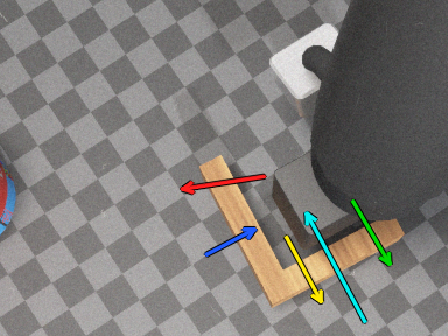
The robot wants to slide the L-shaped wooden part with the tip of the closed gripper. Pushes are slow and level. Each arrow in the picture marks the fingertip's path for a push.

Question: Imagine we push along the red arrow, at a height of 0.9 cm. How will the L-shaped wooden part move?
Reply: It slides, and turns counterclockwise by about 25° (seen from above).
